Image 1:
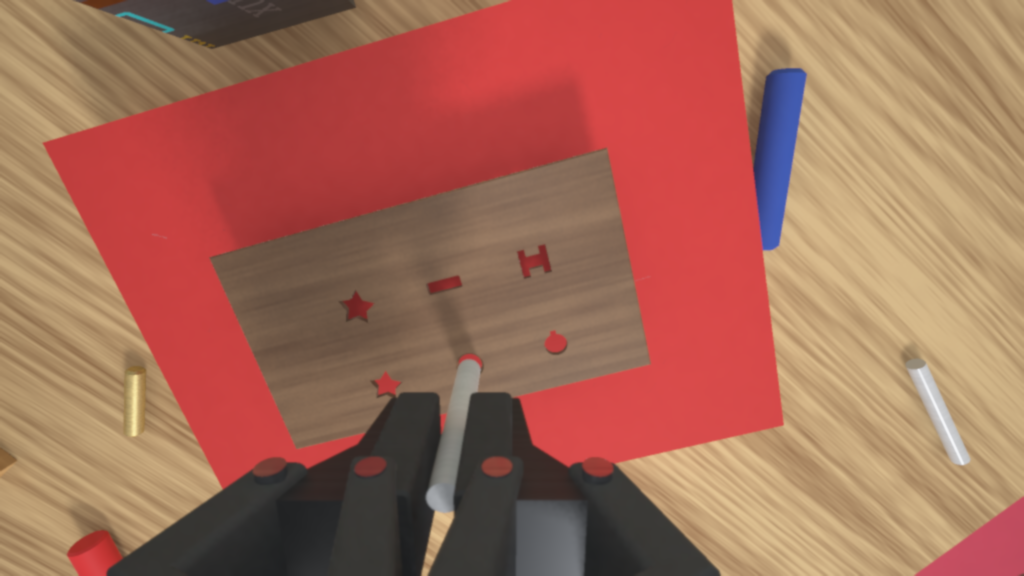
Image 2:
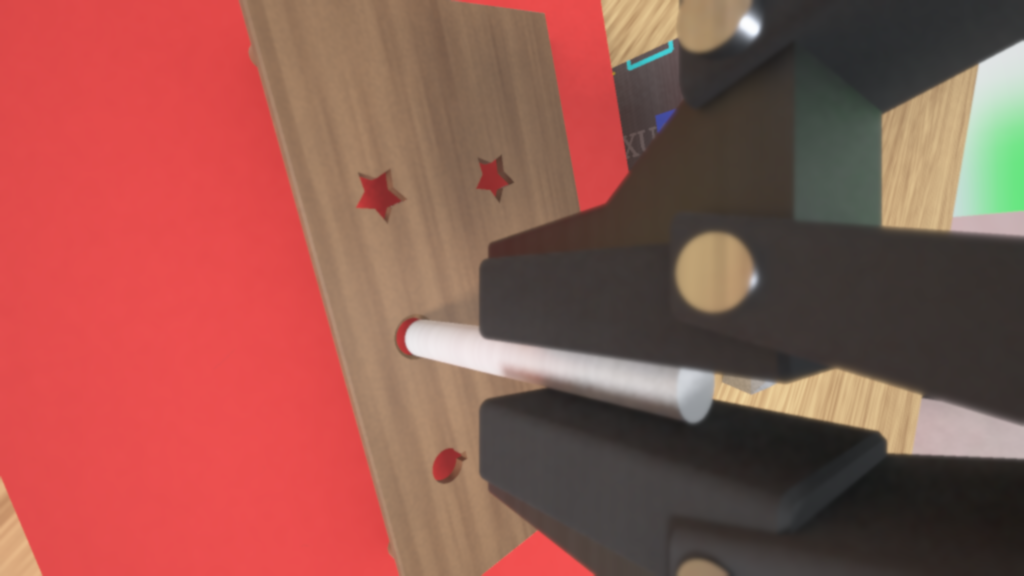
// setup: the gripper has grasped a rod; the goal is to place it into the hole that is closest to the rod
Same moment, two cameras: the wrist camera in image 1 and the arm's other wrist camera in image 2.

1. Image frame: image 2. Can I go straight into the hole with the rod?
Yes. It's lined up and straight, so guide it straight in.
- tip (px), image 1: (469, 369)
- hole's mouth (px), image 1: (469, 365)
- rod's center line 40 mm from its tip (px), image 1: (451, 462)
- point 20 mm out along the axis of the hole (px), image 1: (462, 402)
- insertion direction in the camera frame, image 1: [0.00, -0.28, 0.96]
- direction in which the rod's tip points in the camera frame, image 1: [0.00, -0.28, 0.96]
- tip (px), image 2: (422, 337)
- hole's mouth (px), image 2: (415, 336)
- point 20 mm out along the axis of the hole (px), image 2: (482, 348)
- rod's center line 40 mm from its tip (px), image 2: (607, 370)
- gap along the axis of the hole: 2 mm
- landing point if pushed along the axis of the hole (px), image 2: (415, 336)
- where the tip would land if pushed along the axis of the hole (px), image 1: (469, 365)
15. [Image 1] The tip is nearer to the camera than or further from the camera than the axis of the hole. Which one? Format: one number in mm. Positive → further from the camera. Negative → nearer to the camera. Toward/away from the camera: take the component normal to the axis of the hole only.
0
